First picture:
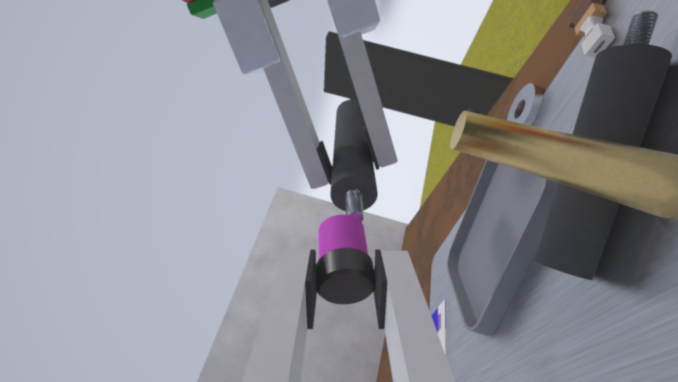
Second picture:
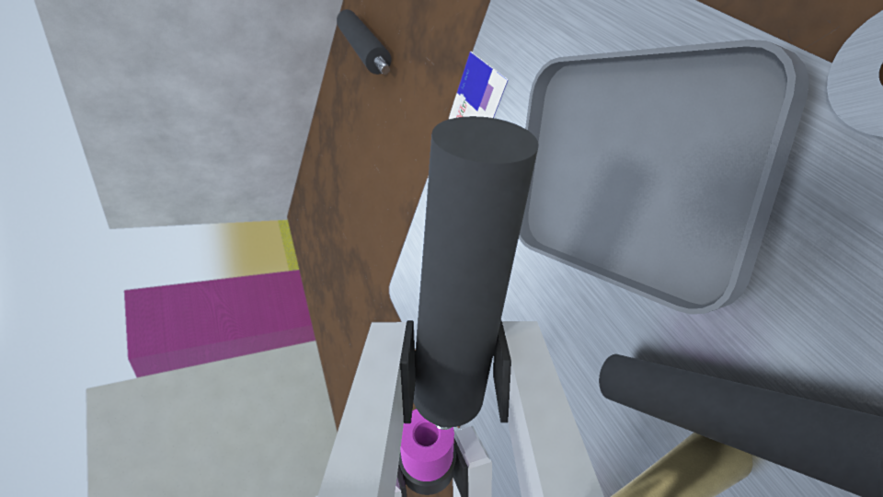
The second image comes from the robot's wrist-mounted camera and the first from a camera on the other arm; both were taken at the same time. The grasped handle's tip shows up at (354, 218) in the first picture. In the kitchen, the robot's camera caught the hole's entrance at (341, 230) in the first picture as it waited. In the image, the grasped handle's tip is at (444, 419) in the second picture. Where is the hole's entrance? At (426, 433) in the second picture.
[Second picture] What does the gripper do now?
Tilt the grasped handle's back end 3.7° to the left and 2.3° nearer to the camera, pivoting on its leading end. Shift the grasped handle 8 mm to the left and 2 mm nearer to the camera. Then slide it straight in.
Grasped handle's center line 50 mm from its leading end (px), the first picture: (352, 166)
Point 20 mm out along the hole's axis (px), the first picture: (338, 205)
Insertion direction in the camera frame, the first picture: [0.07, 0.65, -0.76]
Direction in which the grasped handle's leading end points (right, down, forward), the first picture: [-0.01, 0.64, -0.77]
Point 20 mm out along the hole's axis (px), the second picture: (425, 410)
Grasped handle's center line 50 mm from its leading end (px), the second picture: (454, 346)
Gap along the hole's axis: 8 mm
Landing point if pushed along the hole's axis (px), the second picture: (444, 428)
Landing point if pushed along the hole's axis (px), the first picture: (356, 229)
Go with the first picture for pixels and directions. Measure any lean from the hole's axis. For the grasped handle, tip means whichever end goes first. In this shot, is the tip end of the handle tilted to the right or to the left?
It's tilted to the left.
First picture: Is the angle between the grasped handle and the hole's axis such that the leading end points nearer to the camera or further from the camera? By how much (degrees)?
Nearer, 1.5°
